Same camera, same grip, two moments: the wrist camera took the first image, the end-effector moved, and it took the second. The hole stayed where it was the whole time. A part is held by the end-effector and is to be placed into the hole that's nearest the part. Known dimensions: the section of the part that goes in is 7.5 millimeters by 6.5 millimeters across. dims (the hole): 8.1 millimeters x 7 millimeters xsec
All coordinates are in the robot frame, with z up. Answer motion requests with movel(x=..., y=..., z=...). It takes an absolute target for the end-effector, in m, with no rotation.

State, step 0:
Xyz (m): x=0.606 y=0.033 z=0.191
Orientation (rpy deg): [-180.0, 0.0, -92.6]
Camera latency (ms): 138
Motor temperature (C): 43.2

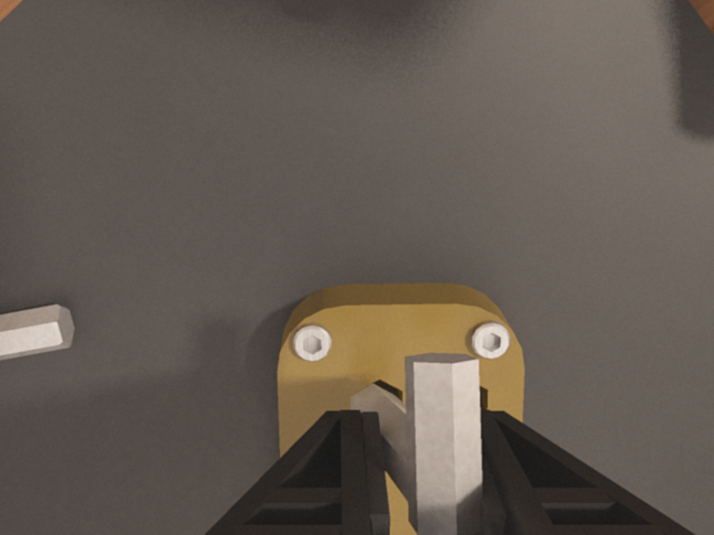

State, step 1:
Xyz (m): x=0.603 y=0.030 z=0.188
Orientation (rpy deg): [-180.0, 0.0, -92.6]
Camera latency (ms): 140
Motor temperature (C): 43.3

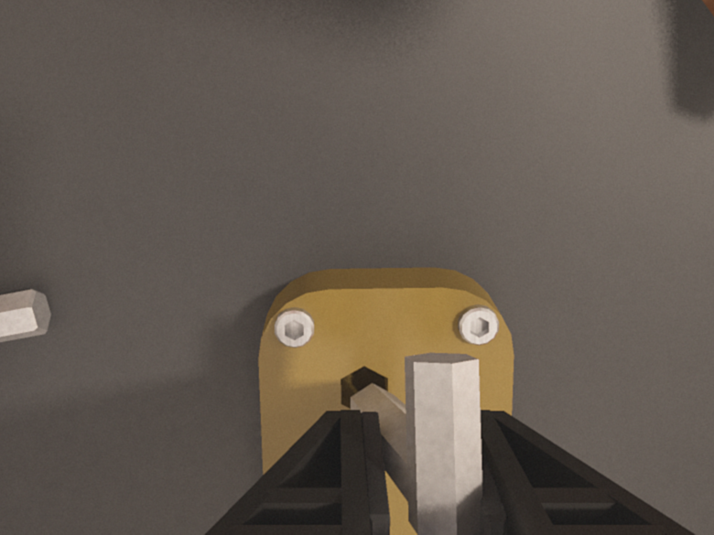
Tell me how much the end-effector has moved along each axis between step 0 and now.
x=-0.003 y=-0.003 z=-0.003
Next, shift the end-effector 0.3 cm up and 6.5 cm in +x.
movel(x=0.668, y=0.030, z=0.191)
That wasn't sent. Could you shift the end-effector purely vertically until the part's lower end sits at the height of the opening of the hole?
movel(x=0.603, y=0.030, z=0.184)
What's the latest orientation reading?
[-180.0, 0.0, -92.6]
